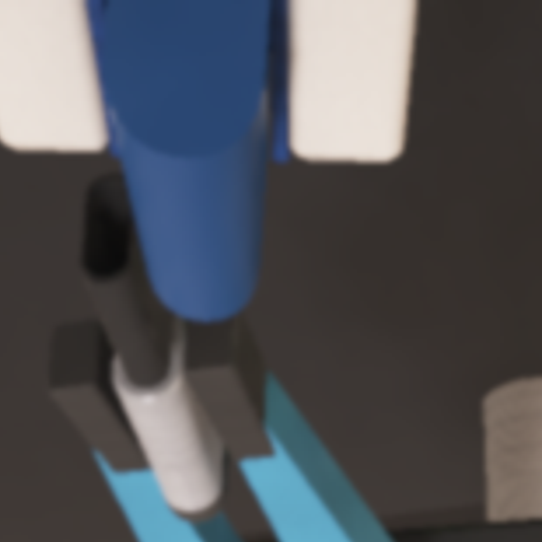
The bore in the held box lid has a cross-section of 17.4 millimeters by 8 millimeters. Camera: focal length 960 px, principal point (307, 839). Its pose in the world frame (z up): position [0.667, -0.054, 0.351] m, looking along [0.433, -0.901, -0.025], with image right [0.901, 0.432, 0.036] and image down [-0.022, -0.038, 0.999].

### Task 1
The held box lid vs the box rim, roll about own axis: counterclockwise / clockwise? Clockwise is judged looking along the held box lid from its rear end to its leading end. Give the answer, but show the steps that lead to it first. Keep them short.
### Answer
Across its leading end, its midline runs from (150, 211) to (262, 224)
Matched to the box rim, that would run from (150, 214) to (262, 221)
So it's rolled about 3° clockwise
=> Clockwise

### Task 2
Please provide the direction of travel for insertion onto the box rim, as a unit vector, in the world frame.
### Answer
[0.50, -0.85, 0.16]

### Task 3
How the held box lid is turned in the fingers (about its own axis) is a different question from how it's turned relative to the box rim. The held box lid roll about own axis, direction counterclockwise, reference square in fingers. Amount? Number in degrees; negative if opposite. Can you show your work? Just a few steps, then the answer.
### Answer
Across its leading end, its midline runs from (150, 211) to (262, 224)
Square in the fingers, that would run from (150, 214) to (262, 222)
So it's rolled about 3° clockwise
=> -3

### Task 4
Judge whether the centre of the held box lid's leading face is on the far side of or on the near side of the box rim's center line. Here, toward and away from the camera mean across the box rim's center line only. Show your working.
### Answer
Leading end at (206, 218), box rim at (108, 227)
Gap along the axis ≈ 13.3 mm
Pushed straight on, it lands at (227, 303)
Its miss has a component of 109.5 px to the near side
Scale that way ≈ 6.7 px/mm
Offset = 109.5 / 6.7 = 16.3 mm
=> Near side

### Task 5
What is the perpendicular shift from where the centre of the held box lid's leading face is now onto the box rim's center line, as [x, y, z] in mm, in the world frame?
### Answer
[-12.4, -9.6, -12.6]

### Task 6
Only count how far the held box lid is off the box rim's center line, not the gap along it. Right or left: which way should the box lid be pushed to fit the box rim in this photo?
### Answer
It should be pushed to the left.

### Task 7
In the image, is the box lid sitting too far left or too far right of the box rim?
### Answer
Right

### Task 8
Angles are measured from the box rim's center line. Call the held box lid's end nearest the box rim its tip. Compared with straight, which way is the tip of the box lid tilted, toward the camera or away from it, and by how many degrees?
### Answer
Away from the camera, 20°

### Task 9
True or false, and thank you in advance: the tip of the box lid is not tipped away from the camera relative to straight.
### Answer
False
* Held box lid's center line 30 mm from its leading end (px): (190, 37)
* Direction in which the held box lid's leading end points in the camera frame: [-0.06, -0.15, 0.99]
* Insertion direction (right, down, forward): [0.09, 0.18, 0.98]
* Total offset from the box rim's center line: 20.1 mm
